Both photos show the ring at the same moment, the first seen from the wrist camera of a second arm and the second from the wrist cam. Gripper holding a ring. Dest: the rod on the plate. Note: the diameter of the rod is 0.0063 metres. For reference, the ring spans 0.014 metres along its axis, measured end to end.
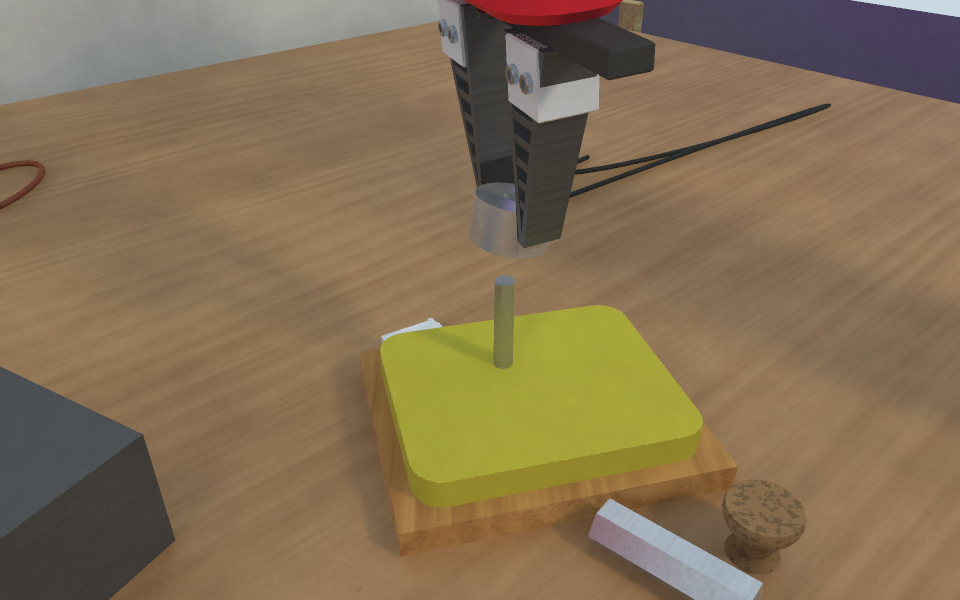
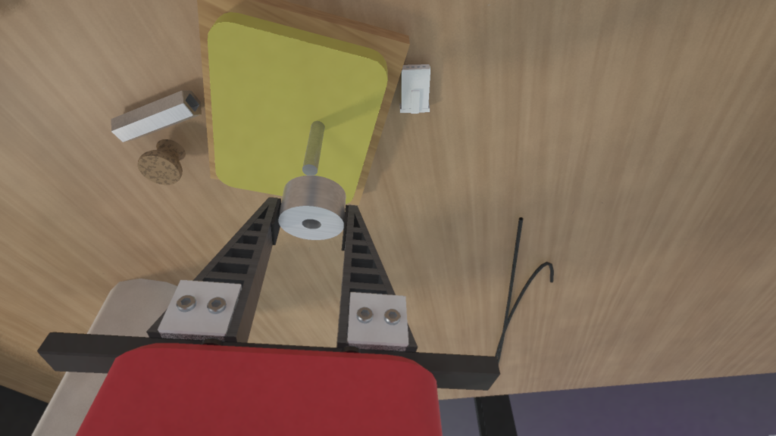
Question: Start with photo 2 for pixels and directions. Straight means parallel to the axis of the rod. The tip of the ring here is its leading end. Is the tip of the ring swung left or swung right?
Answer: It's swung left.
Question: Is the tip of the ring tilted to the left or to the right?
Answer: The tip is tilted to the left.
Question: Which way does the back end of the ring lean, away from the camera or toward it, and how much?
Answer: Away from the camera, 10 degrees.
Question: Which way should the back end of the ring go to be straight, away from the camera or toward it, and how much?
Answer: Toward the camera, 10 degrees.
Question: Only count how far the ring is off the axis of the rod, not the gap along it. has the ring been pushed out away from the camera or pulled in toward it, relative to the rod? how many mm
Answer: pushed out away from the camera, 1.9 mm
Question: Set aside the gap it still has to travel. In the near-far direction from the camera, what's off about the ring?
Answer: It's too far from the camera.
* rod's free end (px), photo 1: (504,280)
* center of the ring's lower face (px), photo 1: (508,241)
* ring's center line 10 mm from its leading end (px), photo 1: (513,210)
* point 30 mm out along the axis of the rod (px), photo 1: (506,189)
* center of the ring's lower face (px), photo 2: (315,194)
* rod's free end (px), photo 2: (309,170)
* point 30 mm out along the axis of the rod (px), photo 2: (299,224)
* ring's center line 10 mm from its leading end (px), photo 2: (312,215)
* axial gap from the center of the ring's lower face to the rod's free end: 11.3 mm
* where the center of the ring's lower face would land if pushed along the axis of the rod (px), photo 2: (318,175)
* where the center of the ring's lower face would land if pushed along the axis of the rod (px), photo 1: (507,273)
